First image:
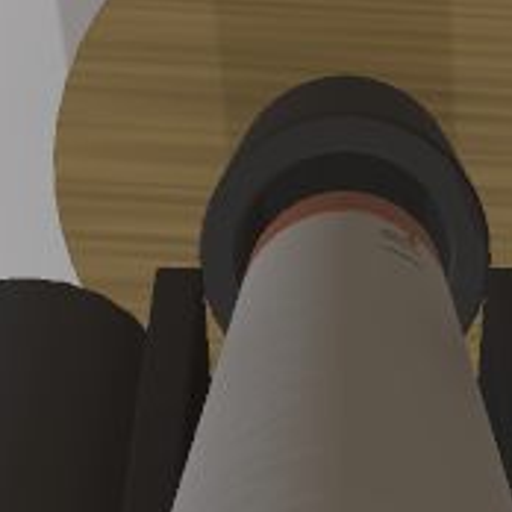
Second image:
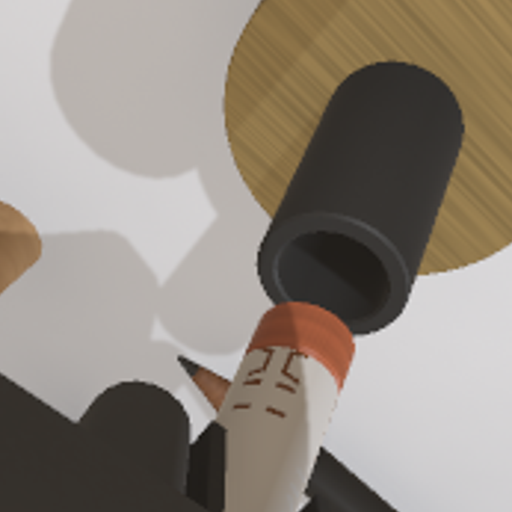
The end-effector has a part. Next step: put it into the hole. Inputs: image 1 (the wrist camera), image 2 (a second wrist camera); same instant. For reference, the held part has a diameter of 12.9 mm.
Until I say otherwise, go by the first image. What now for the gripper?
It's lined up and straight, so slide it straight in.
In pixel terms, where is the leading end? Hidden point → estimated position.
x=344, y=286
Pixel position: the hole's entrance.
x=344, y=257
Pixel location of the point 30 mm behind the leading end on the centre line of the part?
x=344, y=425
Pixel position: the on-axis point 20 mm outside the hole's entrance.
x=344, y=321
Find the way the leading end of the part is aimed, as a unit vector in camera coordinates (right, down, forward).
[0.00, -0.14, 0.99]
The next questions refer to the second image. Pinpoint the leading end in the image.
x=307, y=335
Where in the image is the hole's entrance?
x=330, y=280
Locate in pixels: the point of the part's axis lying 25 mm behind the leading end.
x=245, y=488
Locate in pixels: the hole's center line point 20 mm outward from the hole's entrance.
x=285, y=390
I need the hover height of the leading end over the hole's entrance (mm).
10.3 mm
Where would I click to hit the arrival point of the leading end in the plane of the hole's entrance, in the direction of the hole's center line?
x=330, y=280
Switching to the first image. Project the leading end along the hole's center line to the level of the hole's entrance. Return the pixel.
x=344, y=256
